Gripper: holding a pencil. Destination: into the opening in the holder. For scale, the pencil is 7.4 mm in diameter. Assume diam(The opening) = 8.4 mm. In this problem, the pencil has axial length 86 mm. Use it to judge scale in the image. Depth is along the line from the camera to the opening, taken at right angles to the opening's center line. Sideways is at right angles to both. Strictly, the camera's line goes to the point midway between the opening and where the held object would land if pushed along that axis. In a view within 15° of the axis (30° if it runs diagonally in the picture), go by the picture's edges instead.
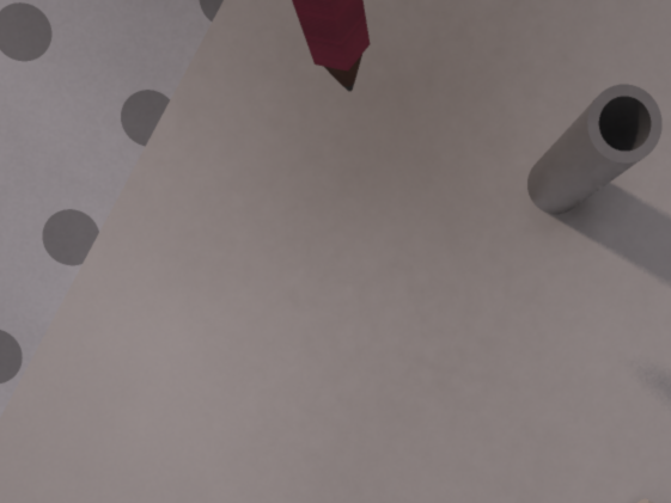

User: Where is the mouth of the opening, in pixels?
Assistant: (625, 123)

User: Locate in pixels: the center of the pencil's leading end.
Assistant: (349, 88)

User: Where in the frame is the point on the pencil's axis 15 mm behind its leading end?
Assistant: (337, 40)

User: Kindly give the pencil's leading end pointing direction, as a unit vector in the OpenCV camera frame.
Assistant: [0.00, -0.08, 1.00]

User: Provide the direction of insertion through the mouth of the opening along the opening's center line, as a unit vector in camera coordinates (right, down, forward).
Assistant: [-0.10, -0.07, 0.99]

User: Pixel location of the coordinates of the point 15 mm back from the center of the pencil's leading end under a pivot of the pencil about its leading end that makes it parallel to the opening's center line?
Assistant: (351, 39)

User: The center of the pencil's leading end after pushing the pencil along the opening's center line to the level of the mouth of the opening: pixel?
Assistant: (348, 130)

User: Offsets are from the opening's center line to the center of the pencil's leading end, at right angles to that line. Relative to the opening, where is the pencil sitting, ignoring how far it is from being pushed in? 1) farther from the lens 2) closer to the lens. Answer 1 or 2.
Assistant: 2

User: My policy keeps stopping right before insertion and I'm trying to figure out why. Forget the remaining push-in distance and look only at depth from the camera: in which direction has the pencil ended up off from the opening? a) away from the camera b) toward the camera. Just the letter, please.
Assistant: b

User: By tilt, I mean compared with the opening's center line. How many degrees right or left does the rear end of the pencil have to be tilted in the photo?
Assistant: 5° right.

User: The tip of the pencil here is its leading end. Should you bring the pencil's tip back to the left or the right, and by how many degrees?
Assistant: The left, 5°

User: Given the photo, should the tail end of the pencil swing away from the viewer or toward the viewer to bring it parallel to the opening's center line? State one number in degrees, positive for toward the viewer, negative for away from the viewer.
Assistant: -3

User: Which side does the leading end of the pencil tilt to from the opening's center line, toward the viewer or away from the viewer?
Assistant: away
